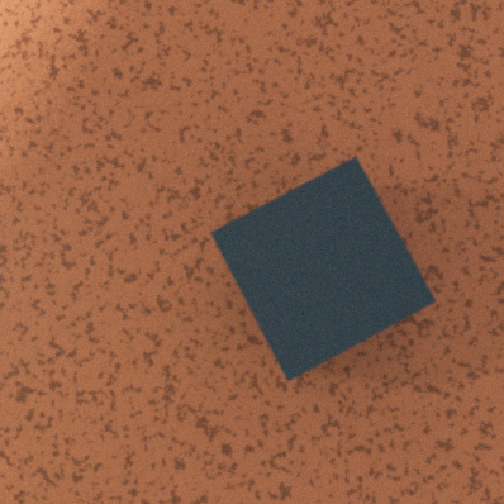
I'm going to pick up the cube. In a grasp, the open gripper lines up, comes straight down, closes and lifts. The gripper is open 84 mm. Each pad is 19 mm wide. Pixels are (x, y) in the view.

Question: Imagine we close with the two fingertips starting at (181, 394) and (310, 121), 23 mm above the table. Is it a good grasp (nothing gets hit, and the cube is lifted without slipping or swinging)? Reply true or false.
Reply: false
